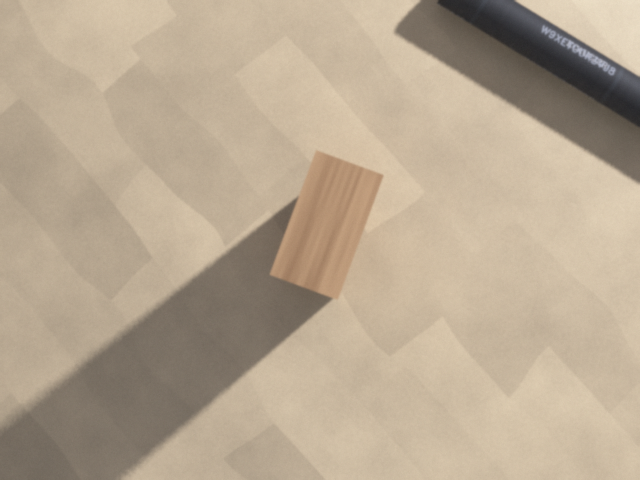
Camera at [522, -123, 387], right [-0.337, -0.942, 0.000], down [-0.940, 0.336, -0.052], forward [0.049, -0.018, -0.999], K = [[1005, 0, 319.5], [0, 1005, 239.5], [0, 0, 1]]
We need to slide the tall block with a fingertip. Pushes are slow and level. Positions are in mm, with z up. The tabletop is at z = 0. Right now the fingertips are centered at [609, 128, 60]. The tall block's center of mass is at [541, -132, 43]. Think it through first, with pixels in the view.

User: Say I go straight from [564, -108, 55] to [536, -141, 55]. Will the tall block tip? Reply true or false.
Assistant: Center of mass: [326, 233]
Path: [233, 189] to [355, 234]
The push is 55 mm up, and the edge of the base is 11 mm past the center of mass.
Tipping takes table friction over about 0.2, and most tables have more.
Answer: true
